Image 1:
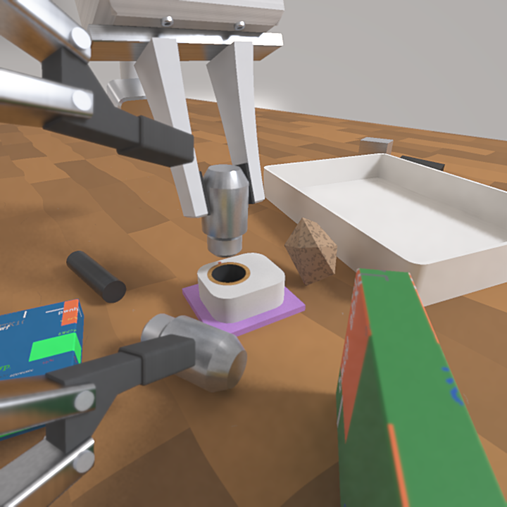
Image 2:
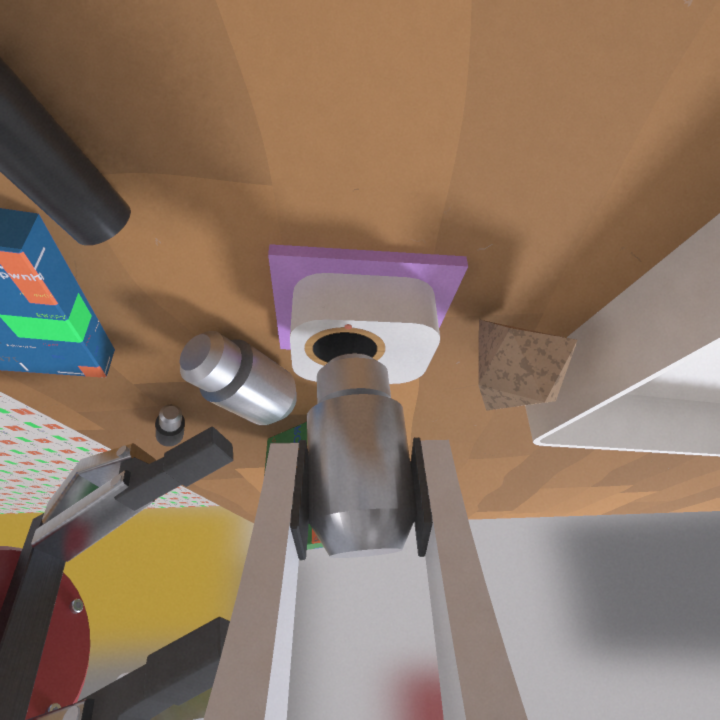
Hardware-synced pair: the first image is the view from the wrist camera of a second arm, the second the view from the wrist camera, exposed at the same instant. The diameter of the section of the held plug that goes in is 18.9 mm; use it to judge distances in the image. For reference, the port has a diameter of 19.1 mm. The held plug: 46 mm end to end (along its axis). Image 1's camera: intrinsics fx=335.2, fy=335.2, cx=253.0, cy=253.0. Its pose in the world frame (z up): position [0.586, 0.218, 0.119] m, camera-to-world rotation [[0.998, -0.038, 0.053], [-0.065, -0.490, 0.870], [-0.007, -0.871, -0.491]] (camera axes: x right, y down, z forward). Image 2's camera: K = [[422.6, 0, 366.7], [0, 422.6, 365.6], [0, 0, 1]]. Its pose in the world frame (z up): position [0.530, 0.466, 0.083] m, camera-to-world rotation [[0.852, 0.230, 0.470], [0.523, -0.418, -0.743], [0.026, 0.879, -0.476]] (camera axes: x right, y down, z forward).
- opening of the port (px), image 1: (228, 273)
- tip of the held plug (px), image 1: (224, 252)
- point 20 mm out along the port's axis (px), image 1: (227, 240)
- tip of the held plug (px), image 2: (351, 366)
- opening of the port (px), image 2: (345, 349)
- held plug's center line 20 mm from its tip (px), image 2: (357, 437)
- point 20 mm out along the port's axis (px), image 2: (345, 413)
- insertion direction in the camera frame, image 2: [-0.03, -0.88, 0.48]
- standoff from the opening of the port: 9.4 mm
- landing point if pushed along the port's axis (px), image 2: (351, 336)
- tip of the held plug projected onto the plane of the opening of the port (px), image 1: (225, 266)

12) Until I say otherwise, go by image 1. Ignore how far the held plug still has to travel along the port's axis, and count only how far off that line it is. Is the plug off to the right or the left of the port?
It's off to the left.

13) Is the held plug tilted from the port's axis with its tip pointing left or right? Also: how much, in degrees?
3° left

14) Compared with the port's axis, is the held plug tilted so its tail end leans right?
yes

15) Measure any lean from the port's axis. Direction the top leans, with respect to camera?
Away from the camera.

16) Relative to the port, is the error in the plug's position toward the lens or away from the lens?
Away from the lens

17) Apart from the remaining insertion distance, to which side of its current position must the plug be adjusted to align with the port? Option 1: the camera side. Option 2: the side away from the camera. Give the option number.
1

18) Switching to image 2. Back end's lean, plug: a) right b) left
a

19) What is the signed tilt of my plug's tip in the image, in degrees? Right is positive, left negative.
-3°
